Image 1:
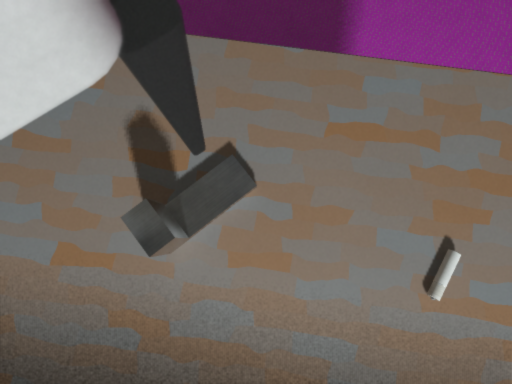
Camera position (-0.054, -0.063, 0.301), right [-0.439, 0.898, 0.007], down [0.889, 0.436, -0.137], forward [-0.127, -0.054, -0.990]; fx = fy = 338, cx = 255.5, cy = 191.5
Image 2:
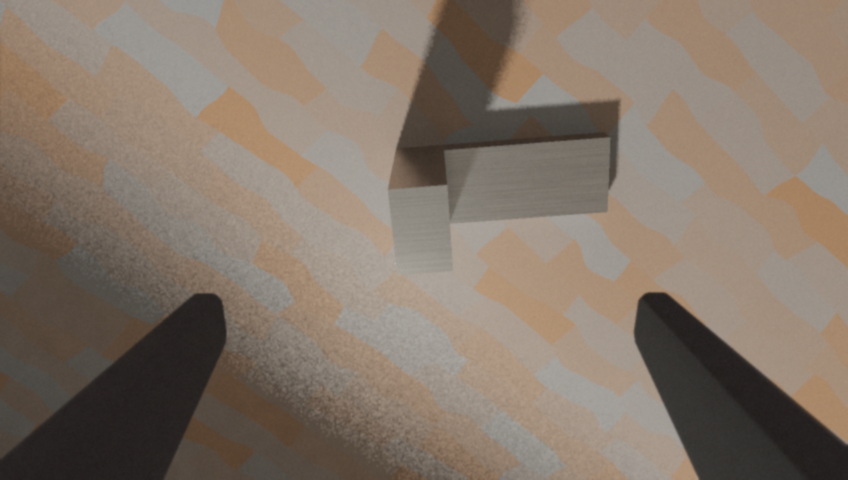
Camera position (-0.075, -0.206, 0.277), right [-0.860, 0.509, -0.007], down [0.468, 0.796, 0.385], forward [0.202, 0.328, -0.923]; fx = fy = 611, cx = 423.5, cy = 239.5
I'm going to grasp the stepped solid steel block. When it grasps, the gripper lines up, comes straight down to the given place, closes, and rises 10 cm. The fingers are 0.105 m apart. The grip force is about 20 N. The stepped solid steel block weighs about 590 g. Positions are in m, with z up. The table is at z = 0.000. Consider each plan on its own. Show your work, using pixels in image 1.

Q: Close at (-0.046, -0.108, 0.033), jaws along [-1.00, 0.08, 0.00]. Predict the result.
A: Open fingertips: (160, 281) and (231, 166)
Their height above the table: 0.033 m
Way in: clear.
The fingers overlap it by 0.029 m from their tips.
They only catch its edge, so the first finger pushes it aside.
Answer: A finger catches its edge, and pushes it aside.

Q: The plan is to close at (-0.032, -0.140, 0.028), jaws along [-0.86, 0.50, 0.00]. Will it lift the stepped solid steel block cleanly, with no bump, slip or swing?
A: Open fingertips: (98, 258) and (210, 185)
Their height above the table: 0.028 m
Way in: clear.
The fingers overlap it by 0.033 m from their tips.
Width at the pads: 0.023 m
Once gripped, the pads press on it head-on.
Weight: about 590 g
Center of mass: (180, 216), 0.019 m horizontally from the middle of where it's gripped
The pads can hold that.
Answer: Yes.

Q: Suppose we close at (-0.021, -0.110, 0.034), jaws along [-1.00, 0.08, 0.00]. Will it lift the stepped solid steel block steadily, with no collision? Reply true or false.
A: Open fingertips: (142, 310) and (215, 192)
Their height above the table: 0.034 m
Way in: clear.
The fingers overlap it by 0.028 m from their tips.
They meet a corner or a slope.
That's too steep for friction to hold.
Answer: false
